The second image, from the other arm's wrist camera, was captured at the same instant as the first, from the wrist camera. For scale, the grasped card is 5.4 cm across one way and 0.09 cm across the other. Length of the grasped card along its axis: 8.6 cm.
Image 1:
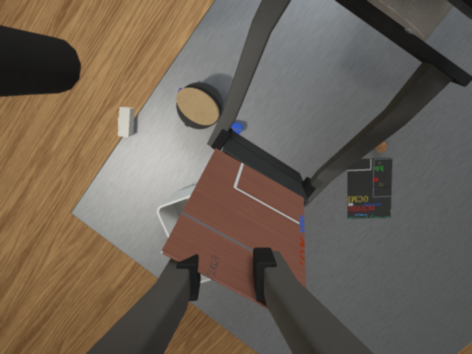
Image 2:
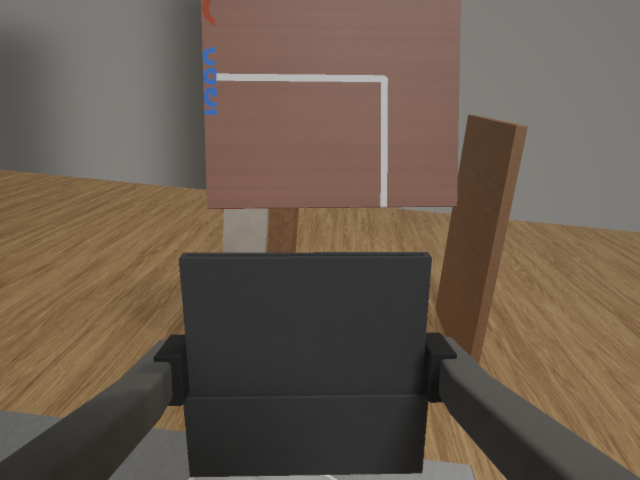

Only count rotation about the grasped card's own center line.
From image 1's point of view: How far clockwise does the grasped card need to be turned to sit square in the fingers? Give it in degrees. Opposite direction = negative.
-28
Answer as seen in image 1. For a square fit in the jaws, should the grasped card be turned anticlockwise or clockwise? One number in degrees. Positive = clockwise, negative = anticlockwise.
-28
